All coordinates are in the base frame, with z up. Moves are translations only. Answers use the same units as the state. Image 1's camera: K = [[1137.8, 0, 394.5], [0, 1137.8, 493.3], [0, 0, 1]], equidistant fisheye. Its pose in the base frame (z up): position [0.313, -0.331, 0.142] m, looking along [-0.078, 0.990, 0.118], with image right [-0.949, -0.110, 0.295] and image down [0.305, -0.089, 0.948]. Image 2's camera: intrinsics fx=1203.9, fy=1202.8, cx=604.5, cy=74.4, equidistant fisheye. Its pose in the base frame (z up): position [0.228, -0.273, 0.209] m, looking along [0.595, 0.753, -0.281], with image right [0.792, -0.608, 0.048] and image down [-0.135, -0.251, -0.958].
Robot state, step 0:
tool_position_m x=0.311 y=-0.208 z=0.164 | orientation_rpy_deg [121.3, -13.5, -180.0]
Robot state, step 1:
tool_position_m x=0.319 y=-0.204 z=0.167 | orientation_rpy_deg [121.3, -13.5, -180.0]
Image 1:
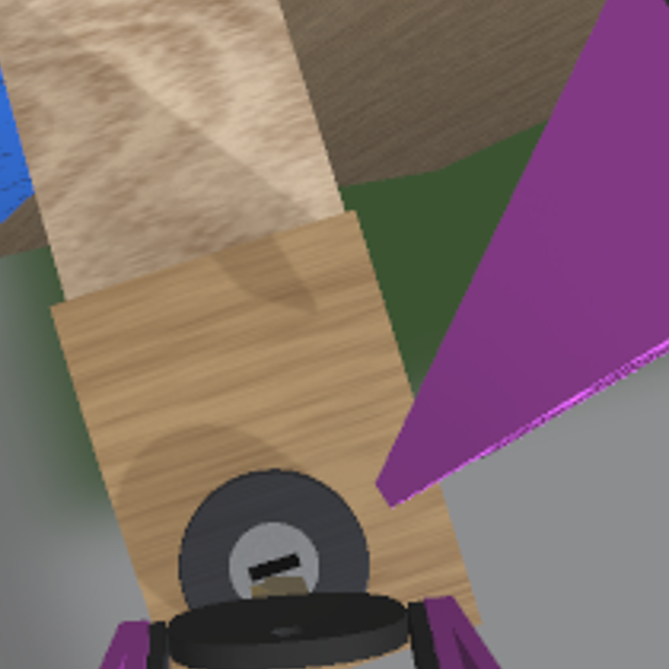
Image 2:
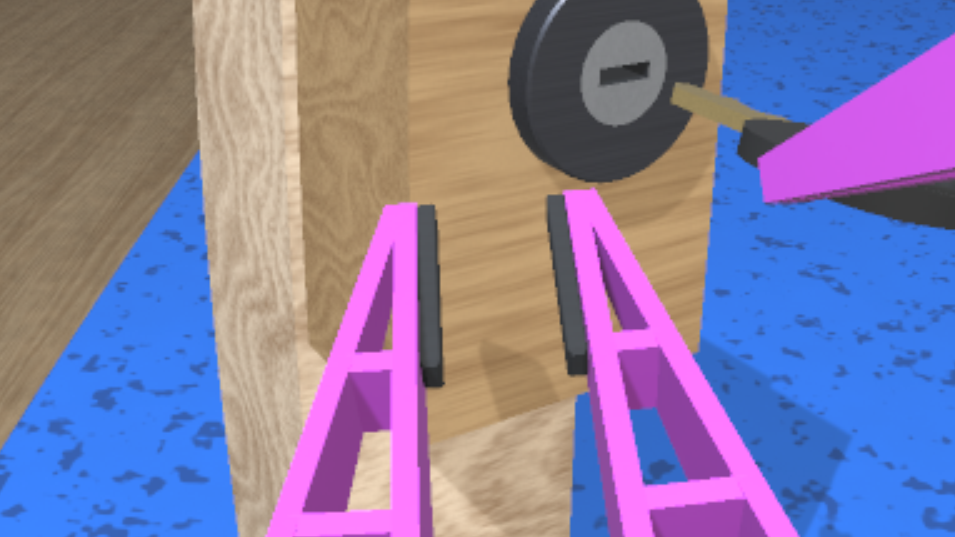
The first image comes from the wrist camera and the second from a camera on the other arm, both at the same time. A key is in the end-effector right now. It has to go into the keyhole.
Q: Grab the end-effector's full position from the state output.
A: x=0.319 y=-0.204 z=0.167
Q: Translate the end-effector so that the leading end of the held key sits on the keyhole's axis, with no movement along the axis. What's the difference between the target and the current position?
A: x=0.000 y=0.000 z=-0.001
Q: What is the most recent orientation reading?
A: [121.3, -13.5, -180.0]
